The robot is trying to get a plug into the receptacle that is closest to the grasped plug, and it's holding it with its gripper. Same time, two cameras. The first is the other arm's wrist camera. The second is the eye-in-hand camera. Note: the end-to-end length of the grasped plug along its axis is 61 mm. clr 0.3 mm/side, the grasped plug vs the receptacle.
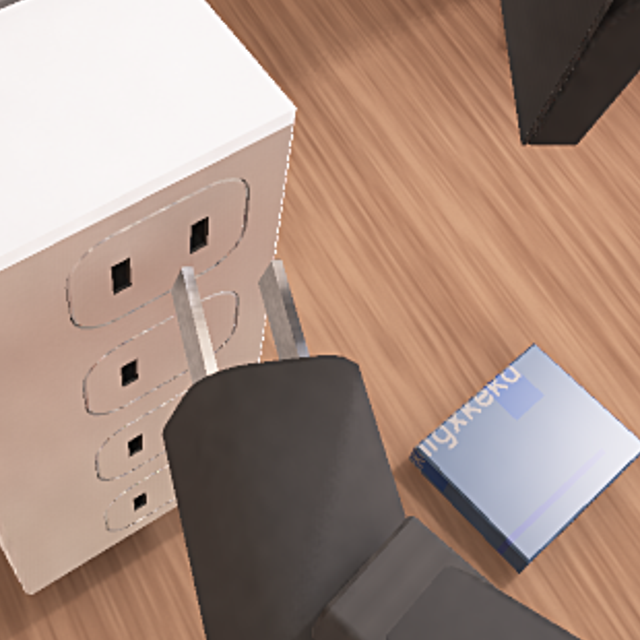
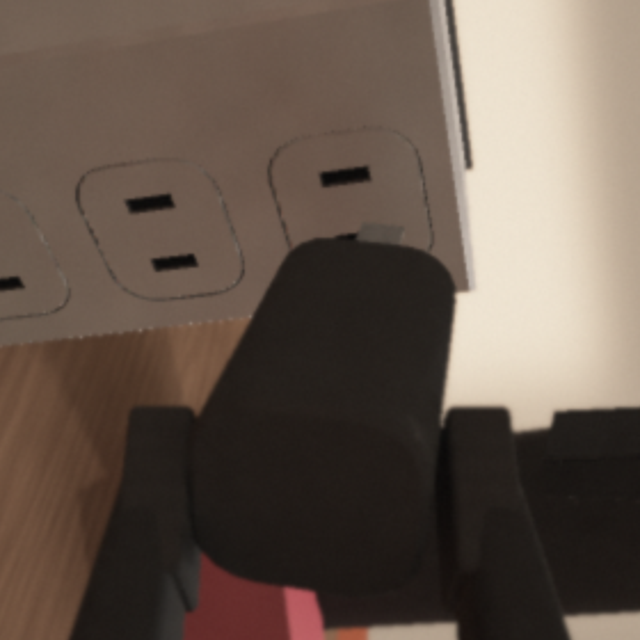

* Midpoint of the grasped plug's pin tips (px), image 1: [225, 272]
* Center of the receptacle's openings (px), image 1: [160, 255]
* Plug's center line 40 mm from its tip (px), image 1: [303, 571]
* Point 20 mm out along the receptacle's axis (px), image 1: [239, 366]
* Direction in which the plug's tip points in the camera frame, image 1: [-0.22, -0.85, 0.47]
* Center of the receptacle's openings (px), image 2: [352, 209]
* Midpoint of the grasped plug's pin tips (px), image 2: [380, 266]
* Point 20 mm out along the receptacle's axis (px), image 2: [348, 296]
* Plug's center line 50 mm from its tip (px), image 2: [323, 446]
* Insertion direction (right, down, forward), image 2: [0.05, -0.71, 0.70]
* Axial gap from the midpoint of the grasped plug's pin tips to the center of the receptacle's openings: 9 mm
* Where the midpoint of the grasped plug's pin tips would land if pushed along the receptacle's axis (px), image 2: [380, 229]
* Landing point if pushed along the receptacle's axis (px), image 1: [191, 225]

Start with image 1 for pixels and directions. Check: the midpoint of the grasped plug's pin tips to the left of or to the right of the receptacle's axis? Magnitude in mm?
Right, 6 mm

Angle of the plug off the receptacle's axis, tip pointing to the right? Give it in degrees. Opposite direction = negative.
19.7

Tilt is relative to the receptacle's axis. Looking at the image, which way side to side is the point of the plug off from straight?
Right

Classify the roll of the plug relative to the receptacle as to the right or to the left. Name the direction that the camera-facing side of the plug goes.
Right

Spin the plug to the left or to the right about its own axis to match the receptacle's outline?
Left

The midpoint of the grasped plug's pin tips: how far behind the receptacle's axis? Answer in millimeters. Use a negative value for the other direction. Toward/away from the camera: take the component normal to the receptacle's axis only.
-2

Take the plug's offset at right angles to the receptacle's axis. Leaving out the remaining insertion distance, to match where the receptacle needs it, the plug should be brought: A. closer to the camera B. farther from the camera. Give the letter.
B
